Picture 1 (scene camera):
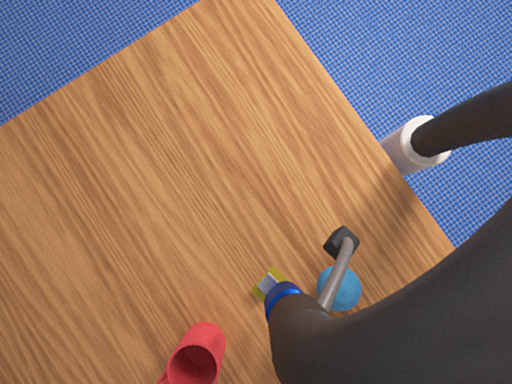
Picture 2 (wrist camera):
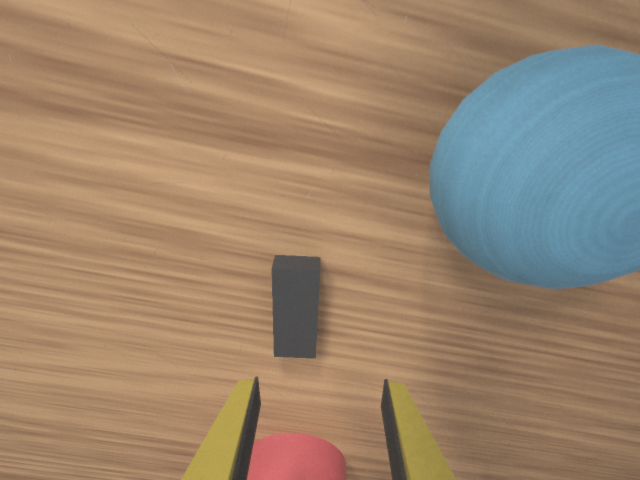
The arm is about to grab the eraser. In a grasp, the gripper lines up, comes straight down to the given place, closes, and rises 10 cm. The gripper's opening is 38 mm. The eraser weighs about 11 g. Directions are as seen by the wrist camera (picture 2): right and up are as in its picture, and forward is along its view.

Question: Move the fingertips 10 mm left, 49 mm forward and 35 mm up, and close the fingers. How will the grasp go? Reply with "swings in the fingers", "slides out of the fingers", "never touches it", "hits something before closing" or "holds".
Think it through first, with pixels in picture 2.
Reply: Open fingertips: (256, 264) and (339, 266)
Their height above the table: 8 mm
Way in: clear.
The fingers overlap it by 4 mm from their tips.
Width at the pads: 21 mm
Once gripped, the pads press on it head-on.
Weight: about 11 g
Center of mass: (296, 309), 25 mm horizontally from the middle of where it's gripped
The pads can hold that.
Answer: holds

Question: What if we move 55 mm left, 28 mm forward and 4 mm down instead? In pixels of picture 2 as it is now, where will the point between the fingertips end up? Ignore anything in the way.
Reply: (180, 369)

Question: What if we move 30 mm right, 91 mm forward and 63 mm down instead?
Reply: (372, 429)
